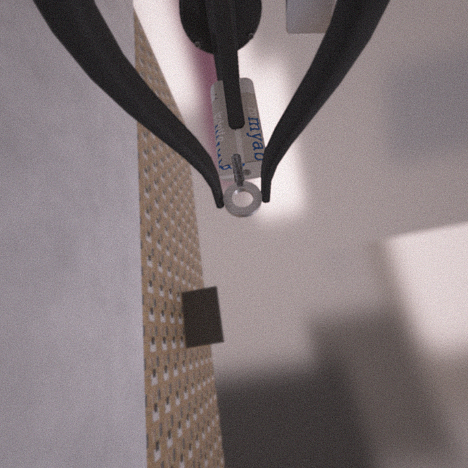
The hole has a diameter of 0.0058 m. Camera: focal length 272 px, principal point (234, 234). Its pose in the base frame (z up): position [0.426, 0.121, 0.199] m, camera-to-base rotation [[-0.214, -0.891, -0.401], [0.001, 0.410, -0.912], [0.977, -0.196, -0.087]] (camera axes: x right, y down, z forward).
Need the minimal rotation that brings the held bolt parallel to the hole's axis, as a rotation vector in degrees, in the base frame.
[-1, -1, 0]
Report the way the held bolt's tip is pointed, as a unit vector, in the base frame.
[0.68, -0.73, 0.03]
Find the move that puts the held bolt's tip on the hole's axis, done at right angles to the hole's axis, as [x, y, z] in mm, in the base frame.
[-11.8, -10.9, 3.0]
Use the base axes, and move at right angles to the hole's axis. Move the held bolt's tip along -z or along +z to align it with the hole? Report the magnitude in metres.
0.0030 m +z
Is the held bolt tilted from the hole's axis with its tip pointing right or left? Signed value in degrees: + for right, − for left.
-1
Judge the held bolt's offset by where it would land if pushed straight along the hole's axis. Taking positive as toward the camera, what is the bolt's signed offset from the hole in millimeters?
+15.9 mm
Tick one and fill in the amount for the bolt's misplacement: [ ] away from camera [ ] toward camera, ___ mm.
Toward camera, 15.9 mm
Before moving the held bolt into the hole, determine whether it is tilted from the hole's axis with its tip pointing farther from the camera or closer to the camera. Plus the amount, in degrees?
0°
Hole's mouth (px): (245, 172)
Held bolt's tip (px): (236, 156)
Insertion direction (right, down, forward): [-0.10, -0.92, 0.39]
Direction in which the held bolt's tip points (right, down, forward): [-0.12, -0.91, 0.39]
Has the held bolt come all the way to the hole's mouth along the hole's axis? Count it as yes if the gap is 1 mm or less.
Yes
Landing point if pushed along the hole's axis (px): (235, 155)
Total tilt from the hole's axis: 1°
